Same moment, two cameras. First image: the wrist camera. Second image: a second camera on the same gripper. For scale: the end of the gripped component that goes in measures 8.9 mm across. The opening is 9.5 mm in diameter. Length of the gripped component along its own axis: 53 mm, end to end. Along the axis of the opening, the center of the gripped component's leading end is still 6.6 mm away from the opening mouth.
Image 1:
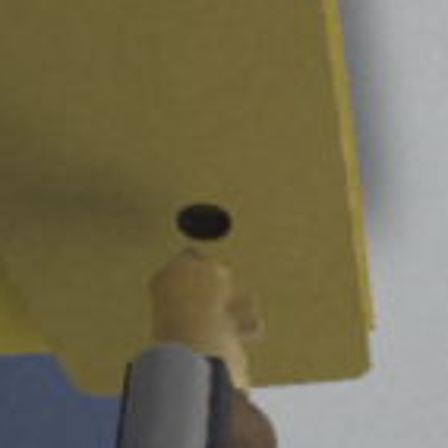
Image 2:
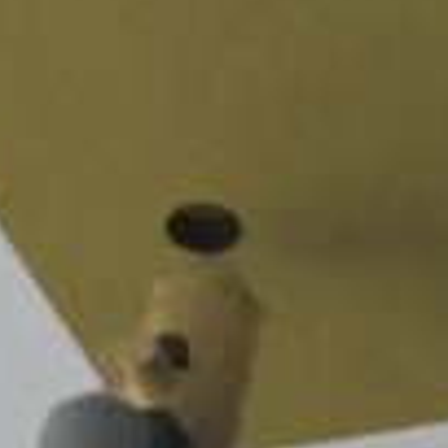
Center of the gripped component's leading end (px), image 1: (187, 255)
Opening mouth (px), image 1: (204, 222)
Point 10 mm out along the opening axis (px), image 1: (200, 268)
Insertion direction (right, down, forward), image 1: [-0.01, -0.60, 0.80]
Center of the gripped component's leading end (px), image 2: (220, 263)
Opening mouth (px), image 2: (204, 229)
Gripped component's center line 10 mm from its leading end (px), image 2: (202, 331)
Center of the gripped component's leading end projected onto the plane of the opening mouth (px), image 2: (222, 222)
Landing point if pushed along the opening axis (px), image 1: (190, 226)

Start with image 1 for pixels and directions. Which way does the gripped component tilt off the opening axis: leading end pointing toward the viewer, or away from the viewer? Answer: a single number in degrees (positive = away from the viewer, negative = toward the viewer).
2

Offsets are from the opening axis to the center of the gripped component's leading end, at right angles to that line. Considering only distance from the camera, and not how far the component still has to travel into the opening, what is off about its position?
It is too far from the camera

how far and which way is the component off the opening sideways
2 mm left

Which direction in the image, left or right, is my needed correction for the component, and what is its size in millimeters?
Right, 2 mm

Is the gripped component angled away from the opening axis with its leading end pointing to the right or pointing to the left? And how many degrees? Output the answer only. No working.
Left, 9°

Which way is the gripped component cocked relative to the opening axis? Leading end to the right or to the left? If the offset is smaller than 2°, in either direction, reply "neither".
Left

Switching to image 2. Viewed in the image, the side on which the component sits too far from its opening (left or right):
Right

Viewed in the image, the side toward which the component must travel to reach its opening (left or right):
Left
